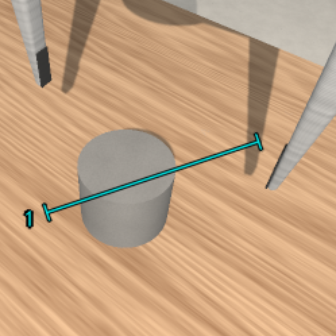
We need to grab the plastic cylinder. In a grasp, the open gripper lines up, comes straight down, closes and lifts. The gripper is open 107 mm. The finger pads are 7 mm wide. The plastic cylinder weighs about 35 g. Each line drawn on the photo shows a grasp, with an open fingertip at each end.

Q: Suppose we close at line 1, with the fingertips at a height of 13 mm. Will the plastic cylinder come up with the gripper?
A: Yes
